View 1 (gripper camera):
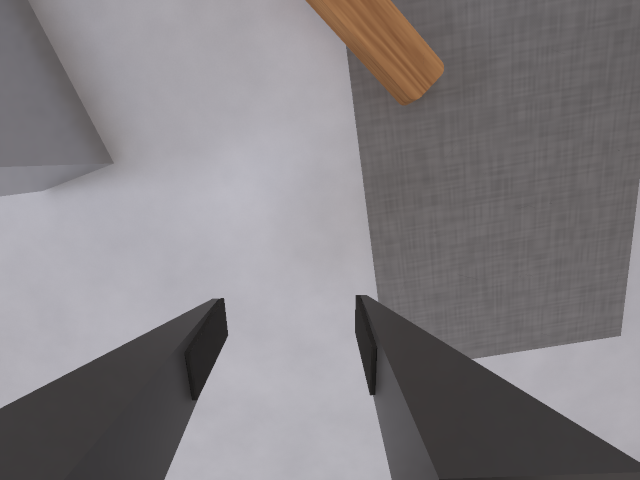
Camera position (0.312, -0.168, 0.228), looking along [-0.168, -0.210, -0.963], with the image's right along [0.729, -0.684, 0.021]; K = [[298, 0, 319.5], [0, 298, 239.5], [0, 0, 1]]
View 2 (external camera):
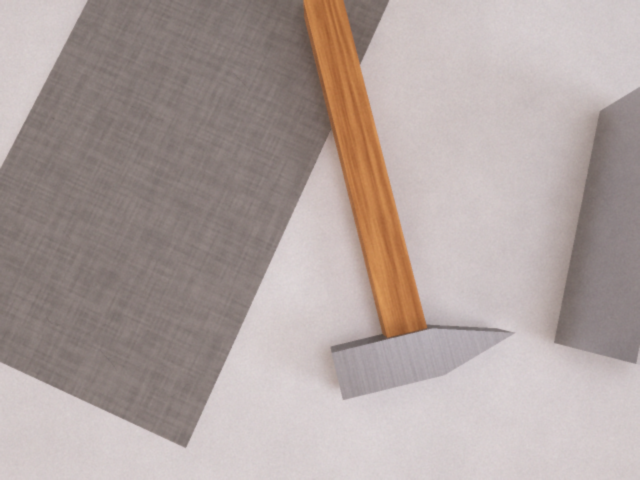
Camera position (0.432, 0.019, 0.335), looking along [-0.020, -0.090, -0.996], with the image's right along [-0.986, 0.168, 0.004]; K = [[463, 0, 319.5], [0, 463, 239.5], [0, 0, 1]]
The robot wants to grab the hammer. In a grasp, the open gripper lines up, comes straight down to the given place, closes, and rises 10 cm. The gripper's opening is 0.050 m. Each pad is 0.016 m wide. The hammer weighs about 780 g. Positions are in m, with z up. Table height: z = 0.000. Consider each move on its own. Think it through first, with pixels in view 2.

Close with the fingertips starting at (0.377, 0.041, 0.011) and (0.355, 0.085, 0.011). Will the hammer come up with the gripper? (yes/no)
Open fingertips: (400, 300) and (444, 359)
Their height above the table: 0.011 m
Way in: a finger hits the hammer at (462, 357).
Answer: no

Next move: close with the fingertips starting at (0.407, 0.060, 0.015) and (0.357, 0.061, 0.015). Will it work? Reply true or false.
Open fingertips: (364, 336) and (436, 324)
Their height above the table: 0.015 m
Way in: a finger hits the hammer at (366, 351).
Answer: false
